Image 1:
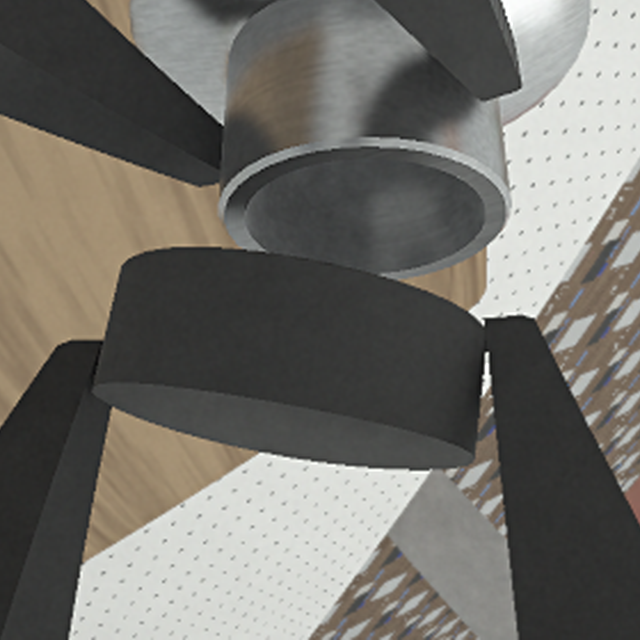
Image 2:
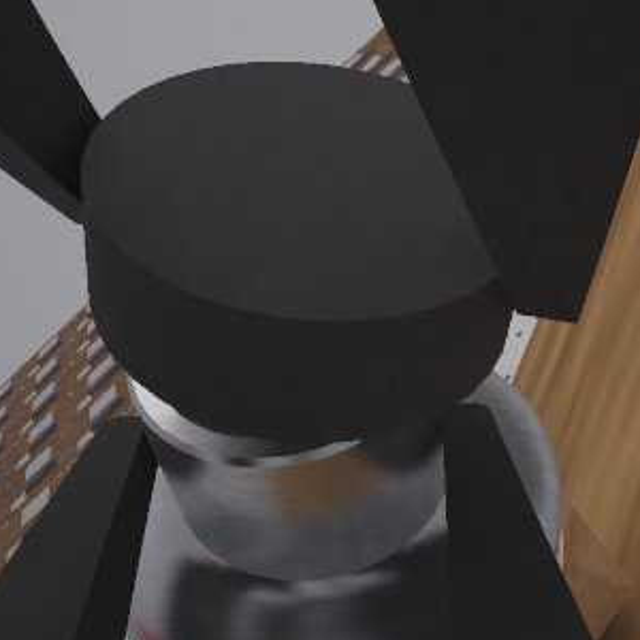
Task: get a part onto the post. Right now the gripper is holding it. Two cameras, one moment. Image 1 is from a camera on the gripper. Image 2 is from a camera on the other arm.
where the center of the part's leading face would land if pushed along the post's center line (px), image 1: (302, 212)
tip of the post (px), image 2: (277, 339)

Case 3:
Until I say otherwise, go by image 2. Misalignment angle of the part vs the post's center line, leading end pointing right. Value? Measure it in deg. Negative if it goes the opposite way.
-13

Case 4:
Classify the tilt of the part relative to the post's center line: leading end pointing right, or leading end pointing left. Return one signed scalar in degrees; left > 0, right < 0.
13
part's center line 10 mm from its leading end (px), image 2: (310, 184)

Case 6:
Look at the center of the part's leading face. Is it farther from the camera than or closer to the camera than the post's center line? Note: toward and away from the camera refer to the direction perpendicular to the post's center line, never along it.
closer

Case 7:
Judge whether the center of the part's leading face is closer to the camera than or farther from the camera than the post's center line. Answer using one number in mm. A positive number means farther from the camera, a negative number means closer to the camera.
-6
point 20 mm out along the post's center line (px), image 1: (373, 414)
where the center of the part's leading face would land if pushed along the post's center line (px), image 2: (320, 375)
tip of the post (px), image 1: (365, 222)
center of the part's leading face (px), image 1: (302, 312)
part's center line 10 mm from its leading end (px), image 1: (284, 417)
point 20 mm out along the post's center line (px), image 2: (234, 160)
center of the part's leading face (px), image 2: (300, 286)
